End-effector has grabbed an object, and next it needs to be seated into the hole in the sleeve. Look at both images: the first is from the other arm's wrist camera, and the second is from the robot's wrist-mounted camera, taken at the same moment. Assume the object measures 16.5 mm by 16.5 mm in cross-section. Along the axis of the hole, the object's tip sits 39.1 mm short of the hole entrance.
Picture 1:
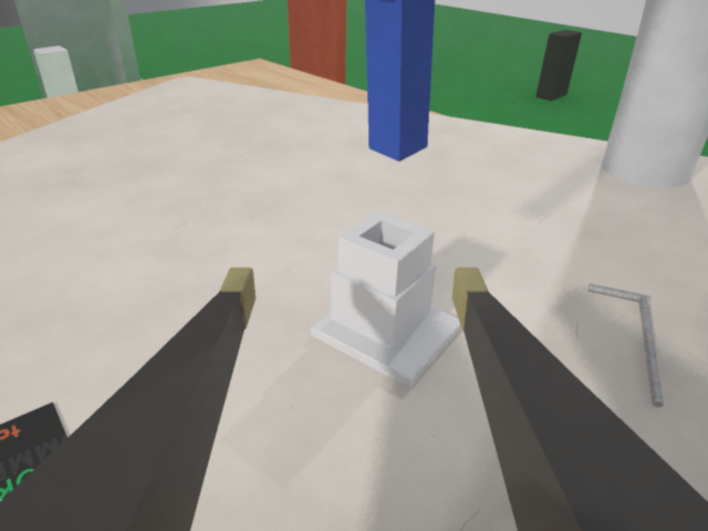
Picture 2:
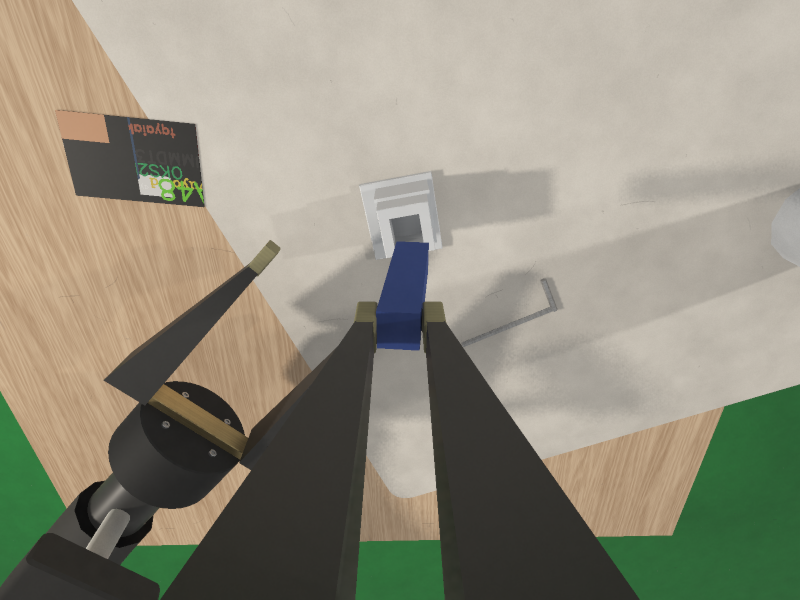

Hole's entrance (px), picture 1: (387, 234)
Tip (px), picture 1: (398, 148)
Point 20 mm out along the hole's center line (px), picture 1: (389, 192)
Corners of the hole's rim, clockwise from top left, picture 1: (358, 236), (381, 220), (415, 232), (393, 249)
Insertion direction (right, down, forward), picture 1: [-0.02, 0.83, 0.56]
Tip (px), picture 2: (412, 257)
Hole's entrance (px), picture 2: (406, 230)
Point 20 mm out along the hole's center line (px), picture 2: (407, 242)
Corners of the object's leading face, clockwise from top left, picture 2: (396, 241), (428, 242), (428, 272), (396, 270)
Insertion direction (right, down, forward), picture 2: [0.00, -0.47, 0.88]
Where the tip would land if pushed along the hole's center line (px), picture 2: (410, 231)
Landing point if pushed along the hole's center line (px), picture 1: (391, 233)
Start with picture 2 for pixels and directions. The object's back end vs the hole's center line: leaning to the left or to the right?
Left
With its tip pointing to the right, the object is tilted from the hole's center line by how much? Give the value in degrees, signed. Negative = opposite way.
6
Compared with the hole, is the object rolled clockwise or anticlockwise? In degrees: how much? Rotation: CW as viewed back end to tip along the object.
Clockwise, 10°
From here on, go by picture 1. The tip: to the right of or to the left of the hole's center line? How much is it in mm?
Right, 2 mm
